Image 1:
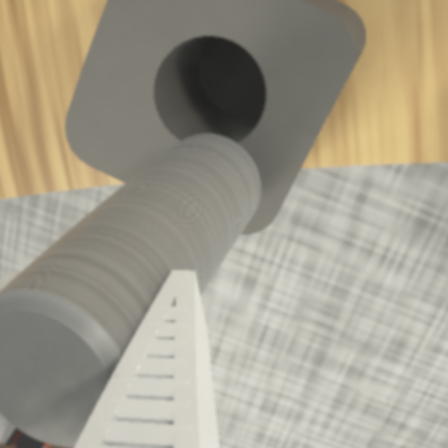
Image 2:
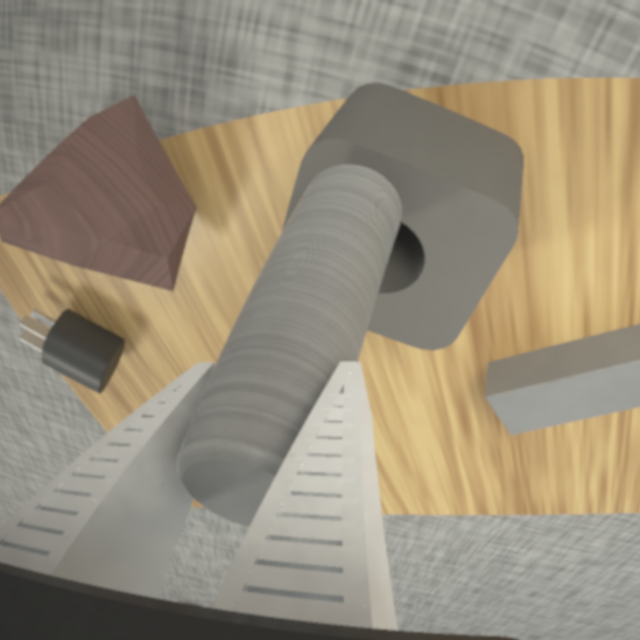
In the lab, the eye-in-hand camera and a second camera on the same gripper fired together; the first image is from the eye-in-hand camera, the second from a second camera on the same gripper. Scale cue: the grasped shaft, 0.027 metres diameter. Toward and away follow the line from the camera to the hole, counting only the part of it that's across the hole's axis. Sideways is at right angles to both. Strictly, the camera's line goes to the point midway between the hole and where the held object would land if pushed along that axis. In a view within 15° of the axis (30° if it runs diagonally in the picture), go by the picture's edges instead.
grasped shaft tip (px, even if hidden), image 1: (211, 183)
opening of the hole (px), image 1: (208, 93)
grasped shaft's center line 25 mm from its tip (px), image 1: (179, 218)
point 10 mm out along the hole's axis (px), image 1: (197, 101)
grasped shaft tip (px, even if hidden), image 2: (354, 204)
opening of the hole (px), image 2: (375, 255)
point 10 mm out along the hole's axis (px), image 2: (368, 275)
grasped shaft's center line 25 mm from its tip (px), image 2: (329, 260)
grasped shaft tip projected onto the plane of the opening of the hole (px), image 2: (360, 192)
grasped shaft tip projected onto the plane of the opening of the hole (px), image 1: (218, 175)
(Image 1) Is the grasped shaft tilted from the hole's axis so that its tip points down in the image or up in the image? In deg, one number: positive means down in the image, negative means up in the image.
+1
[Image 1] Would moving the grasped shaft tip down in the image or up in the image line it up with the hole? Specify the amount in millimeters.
21.9 mm up
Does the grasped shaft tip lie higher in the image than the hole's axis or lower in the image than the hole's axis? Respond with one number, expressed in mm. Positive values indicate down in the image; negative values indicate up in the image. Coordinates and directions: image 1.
+21.9
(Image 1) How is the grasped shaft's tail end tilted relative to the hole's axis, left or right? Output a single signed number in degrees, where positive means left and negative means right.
+1
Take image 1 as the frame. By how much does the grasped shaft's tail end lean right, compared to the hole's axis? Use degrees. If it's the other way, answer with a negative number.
-1
